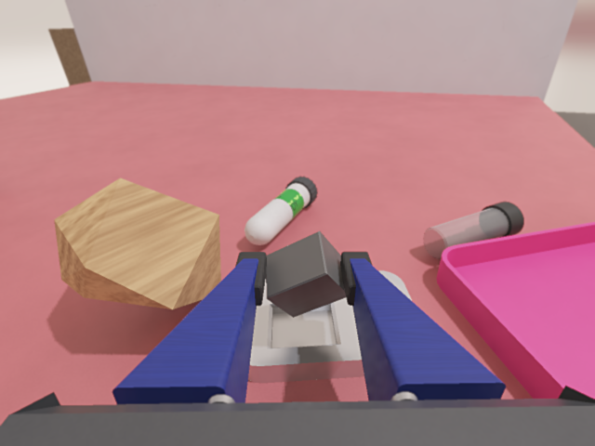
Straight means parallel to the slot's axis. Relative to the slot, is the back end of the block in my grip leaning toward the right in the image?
No
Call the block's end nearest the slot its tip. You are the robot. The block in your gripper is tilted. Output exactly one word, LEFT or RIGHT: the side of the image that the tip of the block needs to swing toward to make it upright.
LEFT
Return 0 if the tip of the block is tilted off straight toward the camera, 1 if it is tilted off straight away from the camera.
1
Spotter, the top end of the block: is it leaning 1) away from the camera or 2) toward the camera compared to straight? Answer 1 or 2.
2
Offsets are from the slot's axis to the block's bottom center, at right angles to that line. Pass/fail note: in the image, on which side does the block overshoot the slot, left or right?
Right
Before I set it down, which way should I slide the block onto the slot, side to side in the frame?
Left
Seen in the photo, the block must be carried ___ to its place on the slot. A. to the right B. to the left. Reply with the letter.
B
